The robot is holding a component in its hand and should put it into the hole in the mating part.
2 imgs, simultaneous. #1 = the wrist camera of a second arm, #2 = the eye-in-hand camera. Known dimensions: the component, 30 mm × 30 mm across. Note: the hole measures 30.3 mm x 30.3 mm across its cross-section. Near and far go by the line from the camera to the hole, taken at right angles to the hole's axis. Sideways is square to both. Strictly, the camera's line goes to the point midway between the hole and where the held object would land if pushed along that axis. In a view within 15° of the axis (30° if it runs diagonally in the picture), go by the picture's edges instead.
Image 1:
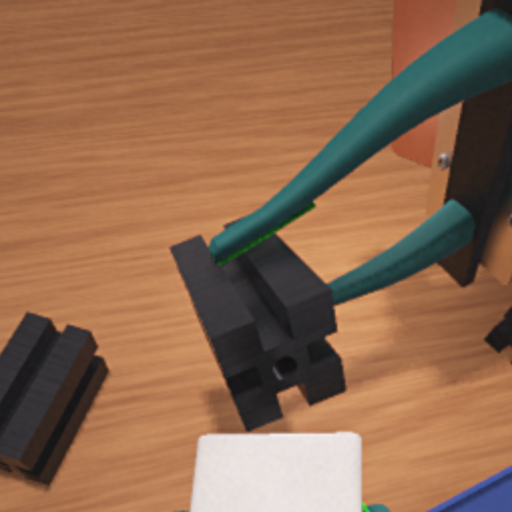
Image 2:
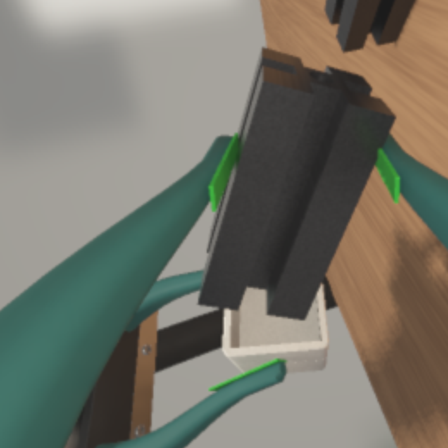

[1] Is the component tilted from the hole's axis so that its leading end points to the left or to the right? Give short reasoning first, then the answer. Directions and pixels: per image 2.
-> Leading end at x=253, y=270
50 mm back along its center line: x=303, y=128
If it were straight, that would be at x=222, y=185
The difference has a component of 100.4 px to the right
At about 4.29 px/mm, that's 100.4 / 4.29 = 23.4 mm
Its rear end leans asin(23.4 / 50) = 28° that way, so its leading end points to the left
=> left
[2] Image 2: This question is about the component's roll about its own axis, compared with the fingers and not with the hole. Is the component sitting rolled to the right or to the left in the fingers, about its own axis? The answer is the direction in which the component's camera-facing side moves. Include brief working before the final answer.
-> Across its leading end, its midline runs from x=204, y=262 to x=299, y=278
Square in the fingers, that would run from x=205, y=259 to x=299, y=281
So it's rolled about 5° to the right
=> right
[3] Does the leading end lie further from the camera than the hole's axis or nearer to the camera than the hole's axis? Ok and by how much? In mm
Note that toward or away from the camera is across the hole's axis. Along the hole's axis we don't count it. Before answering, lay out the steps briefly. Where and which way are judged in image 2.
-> Image 2: leading end at x=253, y=270, hole at x=274, y=295
Image 1: leading end at x=285, y=368, hole at x=285, y=462
Let g be the gap along the axis, d the offset away from image 2's camera, and s the offset to the right in image 2
s ≈ -4.0 mm
In image 2 it looks 8.6 mm out along the axis: 0.29 g + 0.96 d + 0.04 s = 8.6
In image 1 it looks 23.9 mm out along the axis: 0.94 g + 0.06 d - 0.35 s = 23.9
Solving: g = 23.8 mm, d = 1.9 mm
=> 1.9 mm further
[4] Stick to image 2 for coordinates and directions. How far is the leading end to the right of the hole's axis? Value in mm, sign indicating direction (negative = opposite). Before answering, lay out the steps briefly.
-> Leading end at x=253, y=270, hole at x=274, y=295
Gap along the axis ≈ 23.9 mm
Pushed straight in, it lands at x=261, y=294
Its miss has a component of 11.5 px to the left
Scale that way ≈ 2.89 px/mm
Offset = 11.5 / 2.89 = 4.0 mm
=> -4.0
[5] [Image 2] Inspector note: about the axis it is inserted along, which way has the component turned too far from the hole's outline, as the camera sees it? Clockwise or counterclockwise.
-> clockwise
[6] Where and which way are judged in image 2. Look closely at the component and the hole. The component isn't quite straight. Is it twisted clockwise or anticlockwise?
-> clockwise
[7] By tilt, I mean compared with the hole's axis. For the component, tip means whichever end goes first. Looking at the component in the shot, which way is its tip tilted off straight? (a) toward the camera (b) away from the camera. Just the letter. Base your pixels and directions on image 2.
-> a
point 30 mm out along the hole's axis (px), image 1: x=290, y=357
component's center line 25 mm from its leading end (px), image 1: x=257, y=324
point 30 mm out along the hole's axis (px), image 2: x=265, y=264
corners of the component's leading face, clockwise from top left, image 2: x=210, y=229, x=295, y=245, x=304, y=320, x=197, y=304
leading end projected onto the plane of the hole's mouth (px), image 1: x=280, y=456
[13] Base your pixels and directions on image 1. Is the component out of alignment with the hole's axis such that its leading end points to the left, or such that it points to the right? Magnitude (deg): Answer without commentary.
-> 20 deg right
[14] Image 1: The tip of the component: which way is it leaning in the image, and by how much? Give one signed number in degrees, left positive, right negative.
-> -20°
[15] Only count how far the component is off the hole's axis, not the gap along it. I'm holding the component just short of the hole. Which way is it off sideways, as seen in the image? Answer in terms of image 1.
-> Left.
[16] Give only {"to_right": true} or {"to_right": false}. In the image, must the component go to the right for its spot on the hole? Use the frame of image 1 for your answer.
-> {"to_right": true}
